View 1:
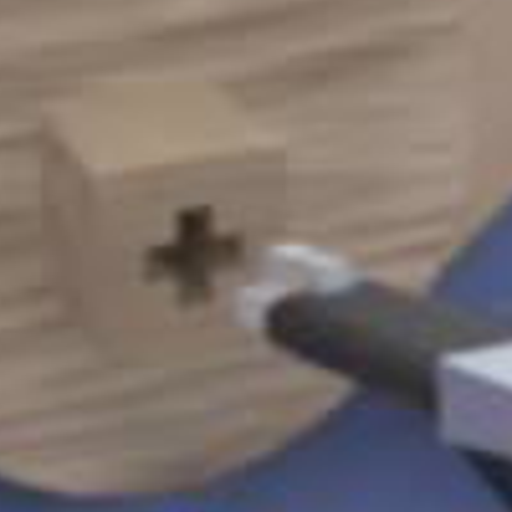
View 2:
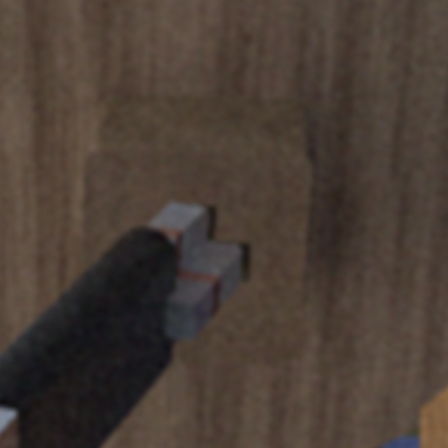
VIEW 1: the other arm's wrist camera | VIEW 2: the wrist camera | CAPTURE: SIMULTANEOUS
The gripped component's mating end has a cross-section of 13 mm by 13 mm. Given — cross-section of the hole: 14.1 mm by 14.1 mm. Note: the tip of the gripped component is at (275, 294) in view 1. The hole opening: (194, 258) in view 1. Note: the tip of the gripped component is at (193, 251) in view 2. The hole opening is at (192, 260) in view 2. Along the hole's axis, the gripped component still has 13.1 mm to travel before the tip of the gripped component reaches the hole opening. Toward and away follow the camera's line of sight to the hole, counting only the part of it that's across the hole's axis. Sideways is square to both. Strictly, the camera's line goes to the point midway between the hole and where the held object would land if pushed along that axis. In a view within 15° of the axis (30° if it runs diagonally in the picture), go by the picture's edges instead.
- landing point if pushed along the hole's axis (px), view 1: (235, 253)

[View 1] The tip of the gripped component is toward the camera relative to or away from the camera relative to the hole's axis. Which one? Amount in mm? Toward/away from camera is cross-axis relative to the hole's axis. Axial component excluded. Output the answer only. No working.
4.1 mm away

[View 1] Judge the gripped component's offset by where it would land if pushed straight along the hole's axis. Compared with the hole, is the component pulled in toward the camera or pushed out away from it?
Pushed out
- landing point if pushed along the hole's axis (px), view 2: (197, 213)
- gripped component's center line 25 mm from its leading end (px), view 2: (117, 333)

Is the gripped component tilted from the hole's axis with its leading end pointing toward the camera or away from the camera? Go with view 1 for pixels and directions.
away

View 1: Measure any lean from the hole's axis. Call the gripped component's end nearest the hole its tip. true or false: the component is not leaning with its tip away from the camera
false
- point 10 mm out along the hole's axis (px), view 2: (189, 291)
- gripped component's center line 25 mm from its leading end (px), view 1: (358, 326)
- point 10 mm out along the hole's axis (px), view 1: (223, 289)
